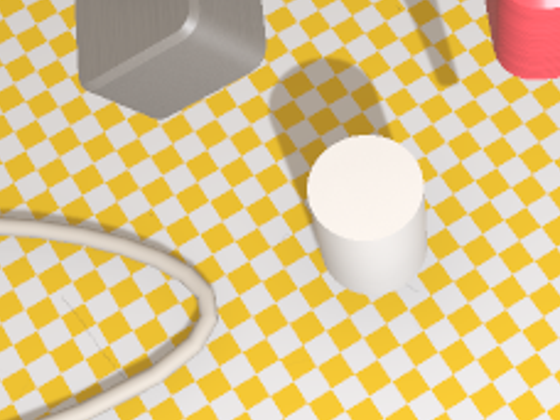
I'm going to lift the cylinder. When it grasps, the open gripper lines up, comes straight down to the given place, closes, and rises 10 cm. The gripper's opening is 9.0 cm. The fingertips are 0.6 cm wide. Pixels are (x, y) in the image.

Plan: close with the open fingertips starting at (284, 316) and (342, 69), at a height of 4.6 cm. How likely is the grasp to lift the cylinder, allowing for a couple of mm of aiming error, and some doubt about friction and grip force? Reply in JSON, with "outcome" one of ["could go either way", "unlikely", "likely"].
{"outcome": "unlikely"}
